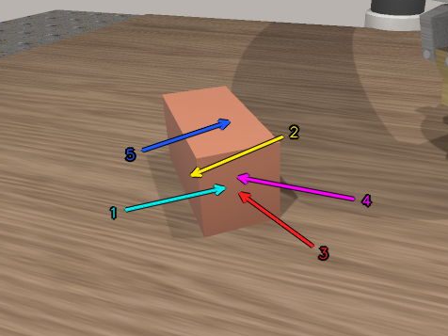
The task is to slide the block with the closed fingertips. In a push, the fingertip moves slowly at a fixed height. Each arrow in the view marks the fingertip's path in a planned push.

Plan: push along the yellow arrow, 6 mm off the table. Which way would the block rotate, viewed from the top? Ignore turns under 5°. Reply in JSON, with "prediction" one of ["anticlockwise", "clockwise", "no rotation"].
{"prediction": "anticlockwise"}
